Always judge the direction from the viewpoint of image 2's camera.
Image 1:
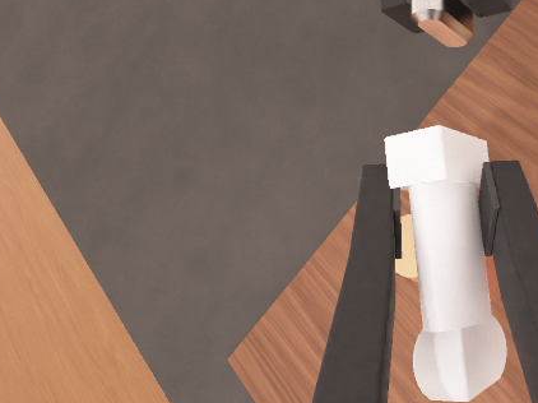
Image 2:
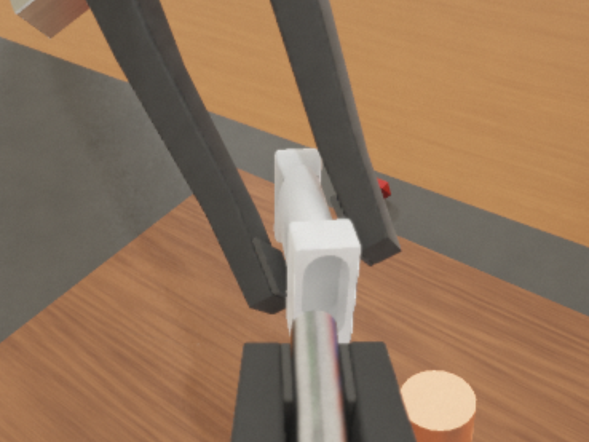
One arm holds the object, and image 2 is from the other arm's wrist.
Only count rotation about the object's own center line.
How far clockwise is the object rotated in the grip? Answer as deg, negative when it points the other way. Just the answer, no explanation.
31
